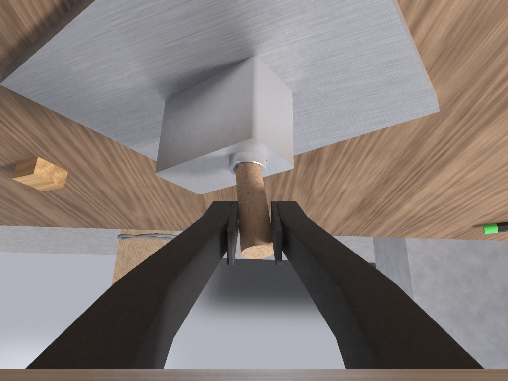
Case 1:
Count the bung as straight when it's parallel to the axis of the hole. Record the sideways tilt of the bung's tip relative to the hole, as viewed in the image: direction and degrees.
Left, 7°

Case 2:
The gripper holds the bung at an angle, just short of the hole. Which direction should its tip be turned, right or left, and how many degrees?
Right, 7 degrees

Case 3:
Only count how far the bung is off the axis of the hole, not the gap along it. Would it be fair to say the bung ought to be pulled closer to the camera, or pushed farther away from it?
pushed

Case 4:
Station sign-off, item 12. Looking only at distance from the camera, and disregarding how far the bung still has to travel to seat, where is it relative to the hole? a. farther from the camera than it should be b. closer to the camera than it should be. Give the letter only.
b

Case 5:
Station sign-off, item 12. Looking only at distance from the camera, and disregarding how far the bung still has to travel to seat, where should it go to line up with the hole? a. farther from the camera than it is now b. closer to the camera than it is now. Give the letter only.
a

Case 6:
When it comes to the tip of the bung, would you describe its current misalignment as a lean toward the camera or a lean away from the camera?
Away
